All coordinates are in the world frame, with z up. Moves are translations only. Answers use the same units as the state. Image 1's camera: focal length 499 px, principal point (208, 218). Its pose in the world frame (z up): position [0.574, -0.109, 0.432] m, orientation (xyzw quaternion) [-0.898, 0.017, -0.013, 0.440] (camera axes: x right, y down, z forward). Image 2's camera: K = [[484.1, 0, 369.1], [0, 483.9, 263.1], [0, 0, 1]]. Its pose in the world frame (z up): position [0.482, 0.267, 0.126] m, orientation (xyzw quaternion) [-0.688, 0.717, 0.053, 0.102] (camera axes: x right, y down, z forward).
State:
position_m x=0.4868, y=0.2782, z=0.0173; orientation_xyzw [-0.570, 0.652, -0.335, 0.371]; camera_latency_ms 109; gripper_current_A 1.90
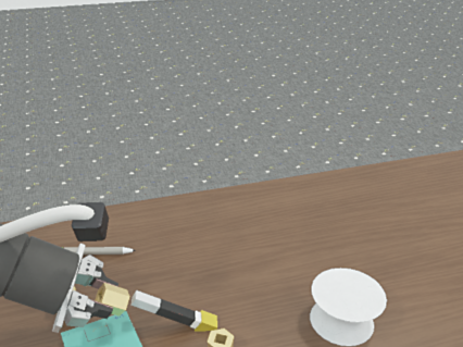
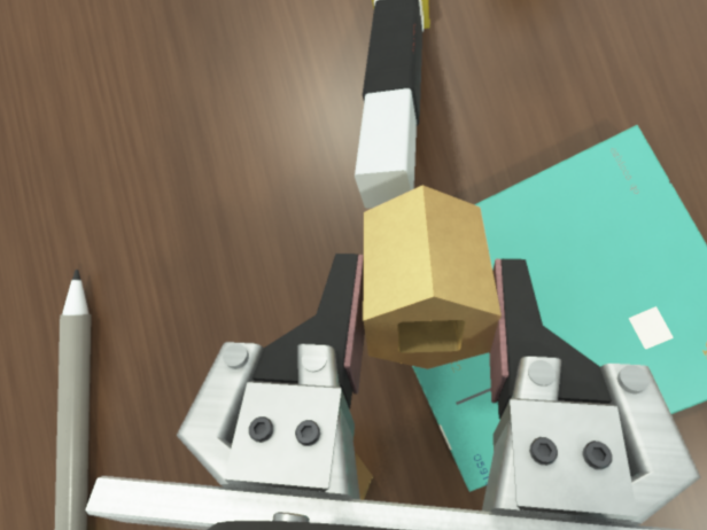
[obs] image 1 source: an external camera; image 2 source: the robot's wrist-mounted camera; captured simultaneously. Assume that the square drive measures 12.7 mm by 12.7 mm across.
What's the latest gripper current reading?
1.90 A

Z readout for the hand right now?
0.0173
